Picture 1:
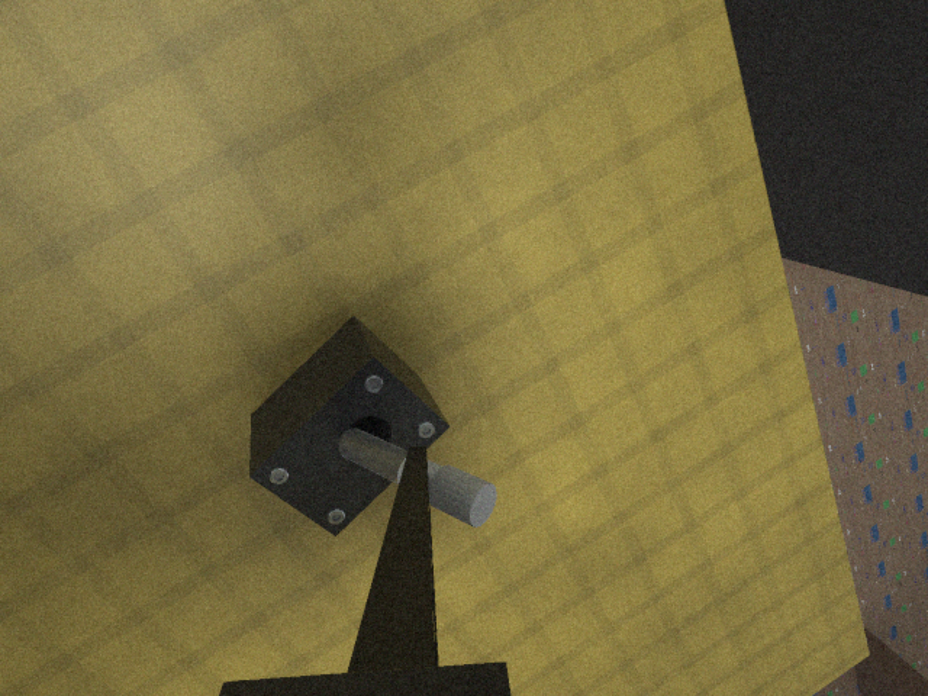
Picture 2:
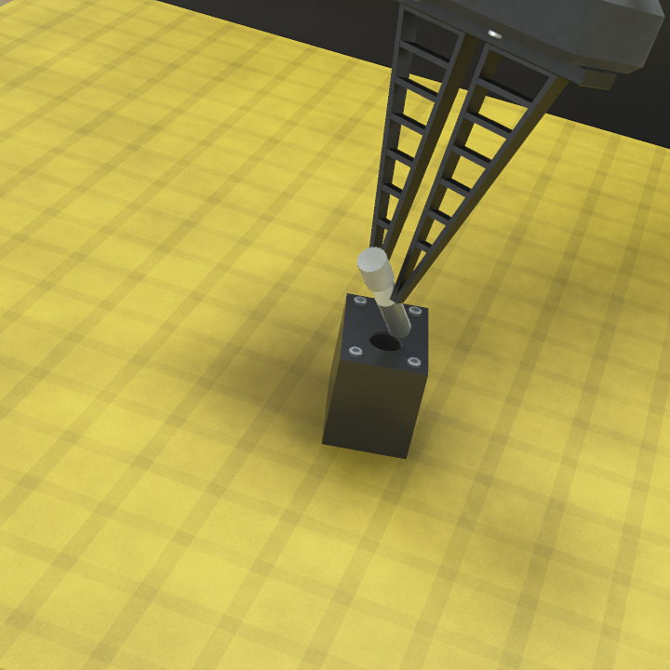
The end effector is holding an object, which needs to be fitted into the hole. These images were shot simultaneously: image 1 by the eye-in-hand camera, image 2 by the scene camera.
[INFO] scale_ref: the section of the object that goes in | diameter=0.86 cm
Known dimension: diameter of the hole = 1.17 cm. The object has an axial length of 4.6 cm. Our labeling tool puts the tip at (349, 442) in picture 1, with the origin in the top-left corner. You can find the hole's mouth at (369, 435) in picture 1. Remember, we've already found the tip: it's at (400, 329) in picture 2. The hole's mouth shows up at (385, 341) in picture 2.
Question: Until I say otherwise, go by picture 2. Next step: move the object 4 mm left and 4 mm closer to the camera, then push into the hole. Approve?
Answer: No. Swing the object's back end 20° right and 29° farther from the camera, pivoting on its tip. Then make that move, and slide it straight in.
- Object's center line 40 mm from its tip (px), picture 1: (462, 495)
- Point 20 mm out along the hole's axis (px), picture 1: (381, 472)
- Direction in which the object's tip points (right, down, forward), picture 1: [-0.79, -0.23, 0.57]
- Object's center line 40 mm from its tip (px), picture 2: (375, 269)
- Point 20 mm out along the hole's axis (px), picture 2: (396, 296)
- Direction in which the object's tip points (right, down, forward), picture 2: [0.26, 0.53, 0.81]
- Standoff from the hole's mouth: 4 mm
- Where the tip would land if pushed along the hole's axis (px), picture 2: (398, 337)
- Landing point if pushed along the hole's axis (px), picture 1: (347, 435)
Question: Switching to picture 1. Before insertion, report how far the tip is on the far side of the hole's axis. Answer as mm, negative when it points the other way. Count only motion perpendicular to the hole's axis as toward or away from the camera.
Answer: -2
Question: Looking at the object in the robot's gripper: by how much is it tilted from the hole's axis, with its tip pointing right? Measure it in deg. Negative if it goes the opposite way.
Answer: -33
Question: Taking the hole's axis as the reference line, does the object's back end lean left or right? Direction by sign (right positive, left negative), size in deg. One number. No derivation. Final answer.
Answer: 33
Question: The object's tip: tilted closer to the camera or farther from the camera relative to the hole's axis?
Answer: Closer
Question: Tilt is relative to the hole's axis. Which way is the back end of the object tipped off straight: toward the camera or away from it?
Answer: The back end is tipped away from the camera.
